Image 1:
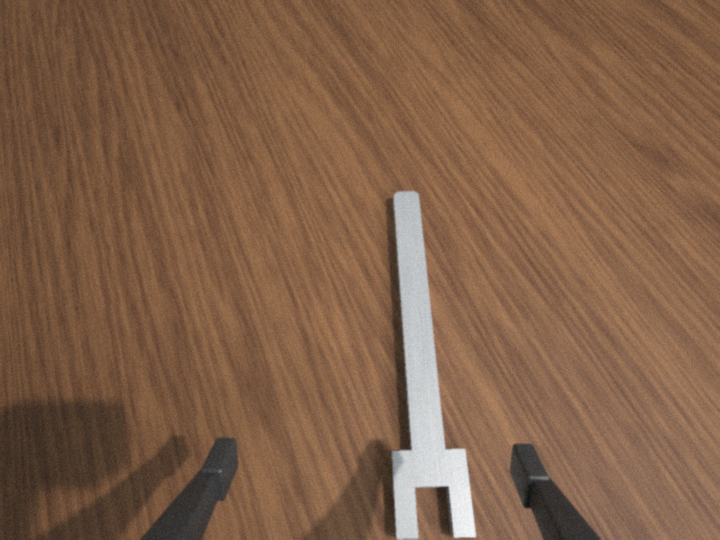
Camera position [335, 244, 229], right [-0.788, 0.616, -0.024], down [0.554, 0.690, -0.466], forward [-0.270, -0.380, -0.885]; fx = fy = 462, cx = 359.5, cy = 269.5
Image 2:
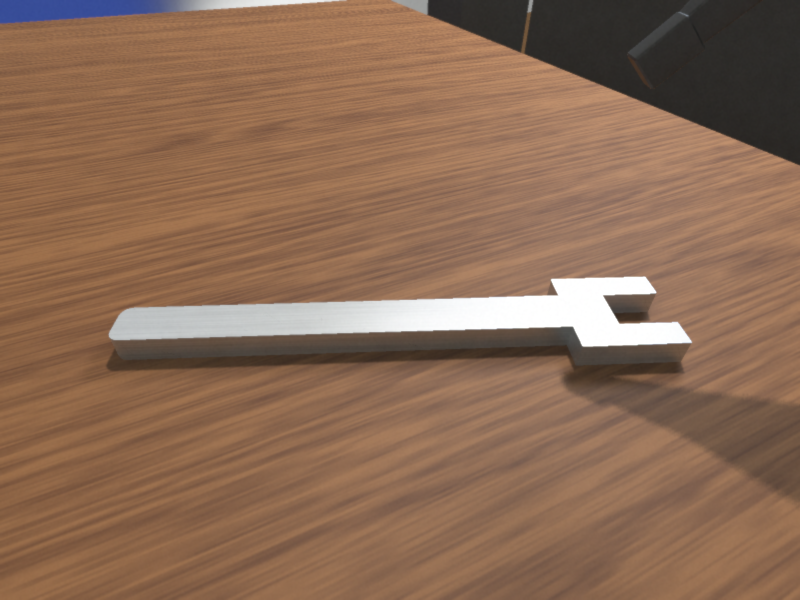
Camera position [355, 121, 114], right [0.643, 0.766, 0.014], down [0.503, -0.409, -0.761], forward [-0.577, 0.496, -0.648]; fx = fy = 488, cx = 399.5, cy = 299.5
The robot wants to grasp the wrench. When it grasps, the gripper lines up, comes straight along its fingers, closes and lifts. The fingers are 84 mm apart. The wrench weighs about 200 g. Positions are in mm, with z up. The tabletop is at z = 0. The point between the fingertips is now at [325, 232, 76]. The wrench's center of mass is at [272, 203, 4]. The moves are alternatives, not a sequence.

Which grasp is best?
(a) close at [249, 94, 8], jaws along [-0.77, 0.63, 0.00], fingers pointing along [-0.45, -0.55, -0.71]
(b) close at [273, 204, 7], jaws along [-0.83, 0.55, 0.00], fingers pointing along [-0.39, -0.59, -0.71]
(b)

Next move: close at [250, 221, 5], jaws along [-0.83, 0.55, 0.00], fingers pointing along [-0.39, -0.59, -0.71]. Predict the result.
It's held firmly, and lifts cleanly.

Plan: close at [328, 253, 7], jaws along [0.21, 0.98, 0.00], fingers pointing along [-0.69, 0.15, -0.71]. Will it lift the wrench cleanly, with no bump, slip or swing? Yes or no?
No

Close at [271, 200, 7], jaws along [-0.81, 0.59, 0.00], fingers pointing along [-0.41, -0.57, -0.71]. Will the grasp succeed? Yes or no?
Yes

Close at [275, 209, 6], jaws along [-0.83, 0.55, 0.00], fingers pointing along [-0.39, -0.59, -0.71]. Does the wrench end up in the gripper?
Yes.

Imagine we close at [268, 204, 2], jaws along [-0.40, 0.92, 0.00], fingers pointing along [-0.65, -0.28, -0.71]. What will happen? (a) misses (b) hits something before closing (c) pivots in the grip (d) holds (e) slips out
b

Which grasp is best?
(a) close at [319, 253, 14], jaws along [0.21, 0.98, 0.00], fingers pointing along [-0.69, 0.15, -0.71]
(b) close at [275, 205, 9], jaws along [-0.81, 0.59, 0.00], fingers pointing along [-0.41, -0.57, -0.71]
(b)
